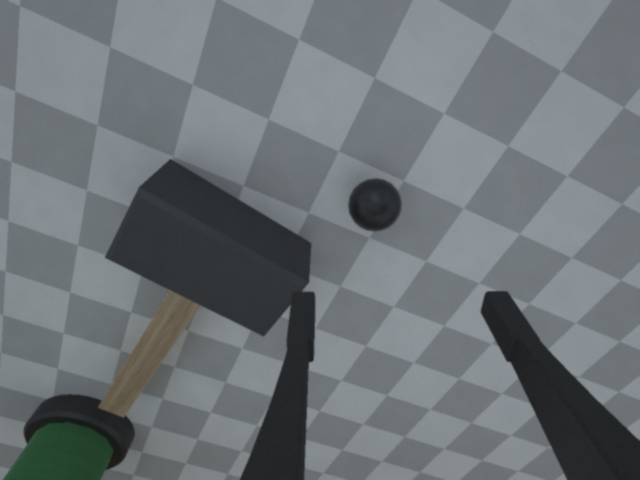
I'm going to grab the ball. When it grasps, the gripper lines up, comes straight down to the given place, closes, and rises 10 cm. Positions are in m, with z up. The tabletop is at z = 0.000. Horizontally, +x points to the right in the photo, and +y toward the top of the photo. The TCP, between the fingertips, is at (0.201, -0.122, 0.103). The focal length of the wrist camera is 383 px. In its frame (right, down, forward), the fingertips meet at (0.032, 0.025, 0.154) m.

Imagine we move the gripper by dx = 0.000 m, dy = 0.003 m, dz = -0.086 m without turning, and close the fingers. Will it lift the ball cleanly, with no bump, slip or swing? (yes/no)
yes

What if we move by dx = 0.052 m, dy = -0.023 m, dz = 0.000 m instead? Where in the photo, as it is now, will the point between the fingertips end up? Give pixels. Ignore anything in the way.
(514, 345)

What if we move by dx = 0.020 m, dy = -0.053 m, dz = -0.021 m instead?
(420, 356)

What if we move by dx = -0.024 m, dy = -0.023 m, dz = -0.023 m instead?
(336, 309)

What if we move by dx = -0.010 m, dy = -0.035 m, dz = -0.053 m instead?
(358, 290)

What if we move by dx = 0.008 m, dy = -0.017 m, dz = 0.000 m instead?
(413, 333)

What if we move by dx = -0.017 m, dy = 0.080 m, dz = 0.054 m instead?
(399, 142)

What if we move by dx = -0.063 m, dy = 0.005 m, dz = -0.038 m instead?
(254, 243)

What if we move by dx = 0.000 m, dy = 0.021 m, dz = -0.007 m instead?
(400, 248)
